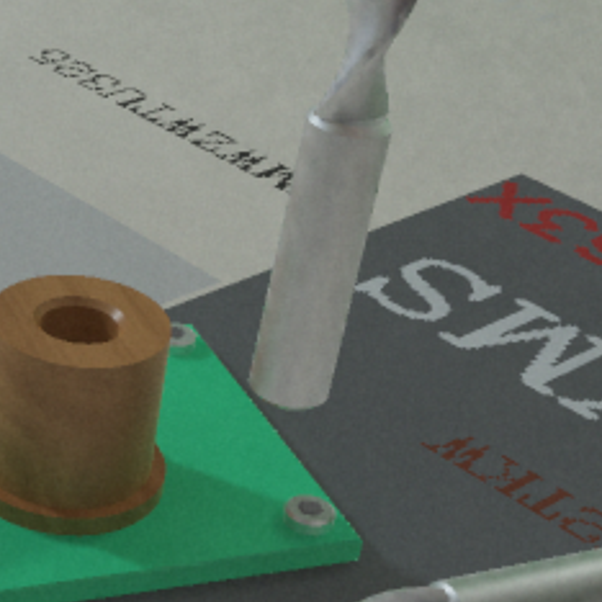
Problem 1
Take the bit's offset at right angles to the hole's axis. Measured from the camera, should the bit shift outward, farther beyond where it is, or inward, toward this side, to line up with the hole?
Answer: Outward
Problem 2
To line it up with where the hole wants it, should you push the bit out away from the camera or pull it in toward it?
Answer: Push out
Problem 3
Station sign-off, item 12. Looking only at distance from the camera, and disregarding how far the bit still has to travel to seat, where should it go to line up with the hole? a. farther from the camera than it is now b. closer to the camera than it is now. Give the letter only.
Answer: a
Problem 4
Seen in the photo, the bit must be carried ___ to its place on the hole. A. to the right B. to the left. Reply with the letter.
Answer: B
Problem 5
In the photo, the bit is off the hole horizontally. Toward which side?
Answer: The right side
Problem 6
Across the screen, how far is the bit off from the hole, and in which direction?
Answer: 27.2 mm to the right
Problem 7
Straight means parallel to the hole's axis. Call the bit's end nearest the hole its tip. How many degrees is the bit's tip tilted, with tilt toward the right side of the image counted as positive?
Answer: -2°
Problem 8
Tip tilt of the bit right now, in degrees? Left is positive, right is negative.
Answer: +2°
